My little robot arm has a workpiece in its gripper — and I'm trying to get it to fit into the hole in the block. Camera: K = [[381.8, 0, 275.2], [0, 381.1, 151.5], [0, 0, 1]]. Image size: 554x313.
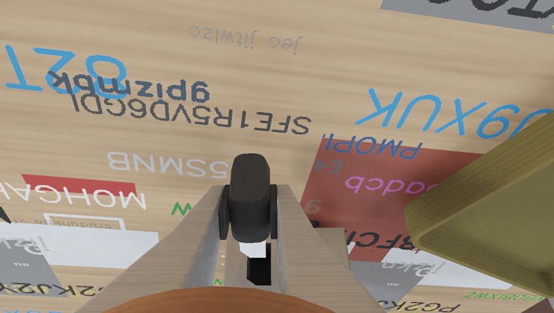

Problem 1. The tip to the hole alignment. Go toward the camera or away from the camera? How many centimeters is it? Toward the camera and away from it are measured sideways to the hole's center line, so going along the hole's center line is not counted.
toward, 0.14 cm
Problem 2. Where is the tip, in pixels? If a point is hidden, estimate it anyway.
[253, 235]
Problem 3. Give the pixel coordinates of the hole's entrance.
[259, 263]
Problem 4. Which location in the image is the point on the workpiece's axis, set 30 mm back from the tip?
[250, 189]
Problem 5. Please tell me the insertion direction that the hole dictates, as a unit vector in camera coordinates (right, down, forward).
[0.00, 0.68, 0.73]
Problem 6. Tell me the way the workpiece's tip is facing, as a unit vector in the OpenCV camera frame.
[0.00, 0.68, 0.73]
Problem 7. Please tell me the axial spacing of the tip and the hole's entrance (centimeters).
2.11 cm
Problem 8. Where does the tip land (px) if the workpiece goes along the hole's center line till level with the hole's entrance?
[255, 260]
